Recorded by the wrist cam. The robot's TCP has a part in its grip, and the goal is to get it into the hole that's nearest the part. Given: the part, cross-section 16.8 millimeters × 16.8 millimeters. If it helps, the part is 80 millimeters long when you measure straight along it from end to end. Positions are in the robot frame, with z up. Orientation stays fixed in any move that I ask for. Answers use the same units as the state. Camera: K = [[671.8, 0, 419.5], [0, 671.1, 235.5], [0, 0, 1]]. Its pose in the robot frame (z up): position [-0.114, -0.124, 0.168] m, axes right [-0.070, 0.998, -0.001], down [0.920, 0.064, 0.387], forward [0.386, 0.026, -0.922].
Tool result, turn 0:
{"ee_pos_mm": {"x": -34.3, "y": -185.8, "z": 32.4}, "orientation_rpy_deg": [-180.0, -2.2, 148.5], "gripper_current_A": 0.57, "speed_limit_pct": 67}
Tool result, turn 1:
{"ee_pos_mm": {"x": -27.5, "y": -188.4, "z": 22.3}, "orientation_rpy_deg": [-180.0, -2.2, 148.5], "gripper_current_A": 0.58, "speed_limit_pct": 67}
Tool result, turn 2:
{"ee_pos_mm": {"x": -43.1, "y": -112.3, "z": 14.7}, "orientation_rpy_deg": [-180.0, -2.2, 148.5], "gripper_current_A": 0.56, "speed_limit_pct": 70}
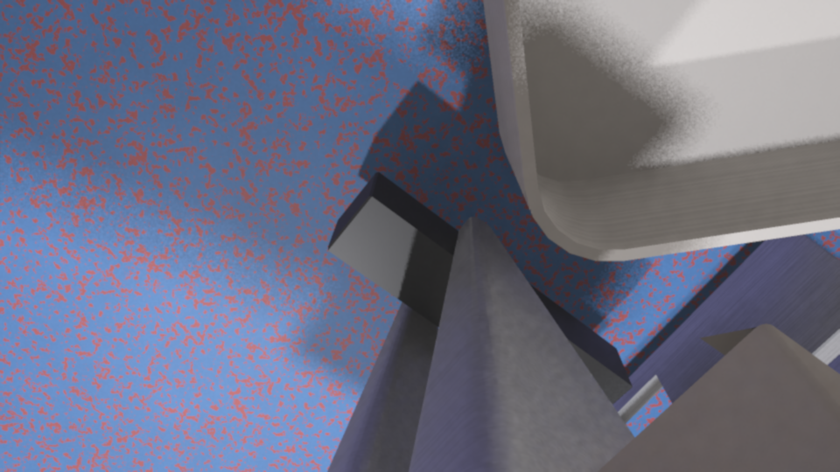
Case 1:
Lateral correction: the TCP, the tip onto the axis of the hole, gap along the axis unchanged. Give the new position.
{"x": -43.1, "y": -112.3, "z": 14.6}
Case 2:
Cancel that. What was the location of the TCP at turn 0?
{"x": -34.3, "y": -185.8, "z": 32.4}
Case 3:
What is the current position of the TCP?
{"x": -43.1, "y": -112.3, "z": 14.7}
